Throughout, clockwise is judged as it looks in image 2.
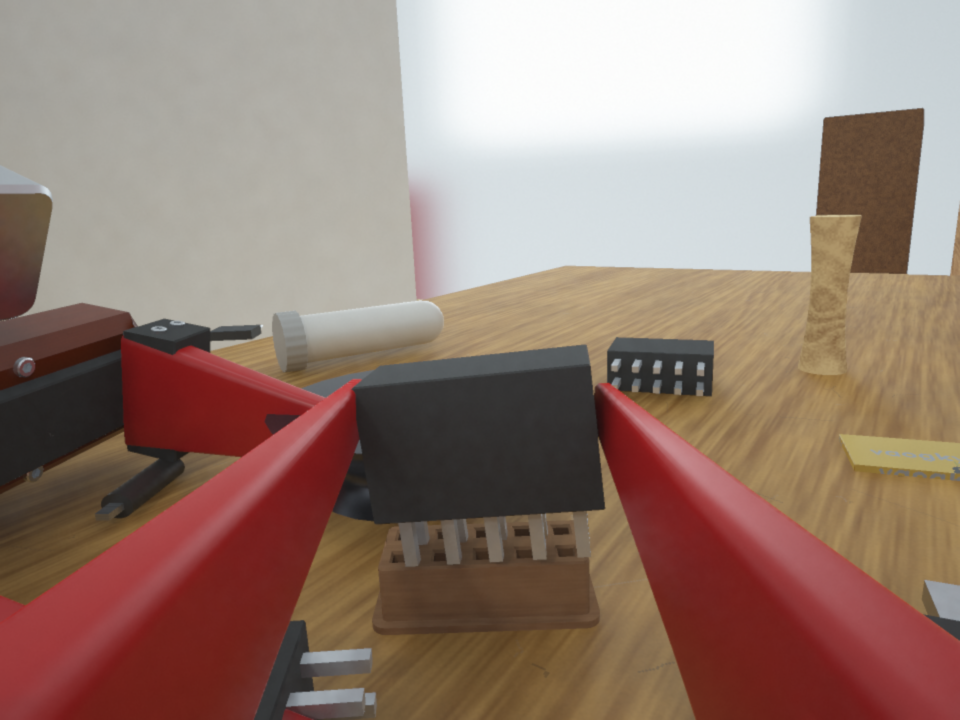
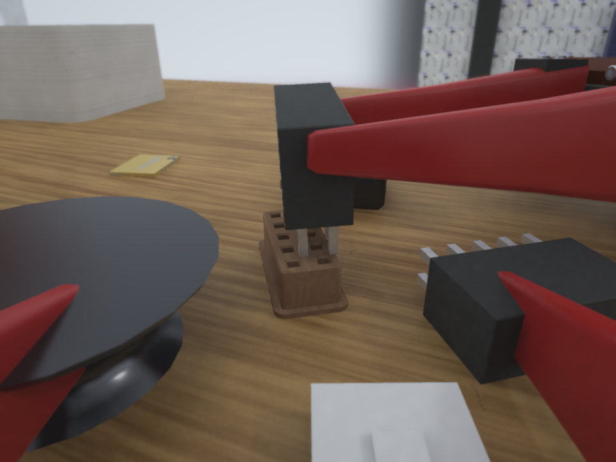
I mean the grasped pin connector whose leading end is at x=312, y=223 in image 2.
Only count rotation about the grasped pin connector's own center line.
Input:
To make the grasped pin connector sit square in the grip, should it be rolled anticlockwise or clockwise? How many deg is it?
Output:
anticlockwise, 7°
